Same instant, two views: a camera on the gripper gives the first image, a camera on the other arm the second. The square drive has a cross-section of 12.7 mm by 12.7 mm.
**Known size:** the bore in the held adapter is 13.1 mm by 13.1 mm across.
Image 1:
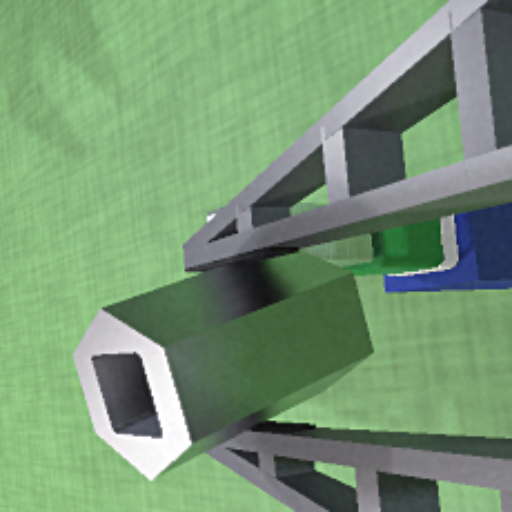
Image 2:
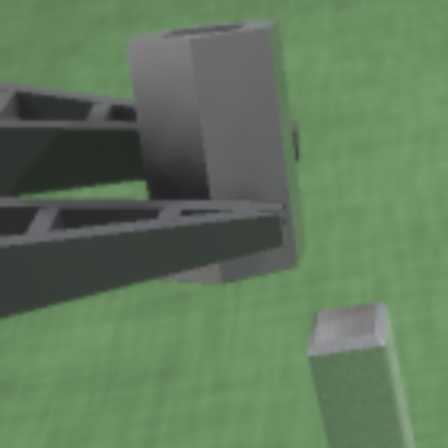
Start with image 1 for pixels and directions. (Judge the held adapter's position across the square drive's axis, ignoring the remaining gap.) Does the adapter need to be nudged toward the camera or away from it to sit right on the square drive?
Away from it

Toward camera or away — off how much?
22.3 mm toward the camera.

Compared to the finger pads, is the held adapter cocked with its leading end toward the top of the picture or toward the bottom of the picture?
Up

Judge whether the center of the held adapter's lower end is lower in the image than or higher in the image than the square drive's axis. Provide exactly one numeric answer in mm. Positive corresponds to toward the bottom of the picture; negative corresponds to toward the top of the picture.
15.8

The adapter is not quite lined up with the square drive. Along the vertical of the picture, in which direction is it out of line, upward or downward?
Downward

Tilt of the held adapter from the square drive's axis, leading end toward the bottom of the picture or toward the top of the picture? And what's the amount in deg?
Up, 14.3 degrees

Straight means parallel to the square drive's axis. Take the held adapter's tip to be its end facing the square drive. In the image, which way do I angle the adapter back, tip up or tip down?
Tip down
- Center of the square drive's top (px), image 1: (225, 235)
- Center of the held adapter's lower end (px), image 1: (305, 318)
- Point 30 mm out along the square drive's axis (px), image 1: (108, 231)
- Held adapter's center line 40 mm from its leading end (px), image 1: (129, 393)
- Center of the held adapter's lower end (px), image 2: (234, 264)
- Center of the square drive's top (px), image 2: (346, 322)
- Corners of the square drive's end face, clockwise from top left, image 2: (316, 310), (379, 300), (377, 334), (311, 344)
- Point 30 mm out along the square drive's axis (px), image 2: (311, 155)
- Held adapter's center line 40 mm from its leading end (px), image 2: (205, 34)
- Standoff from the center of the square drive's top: 3.6 mm
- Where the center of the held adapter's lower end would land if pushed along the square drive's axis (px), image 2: (239, 282)
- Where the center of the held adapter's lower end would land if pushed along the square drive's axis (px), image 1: (318, 317)
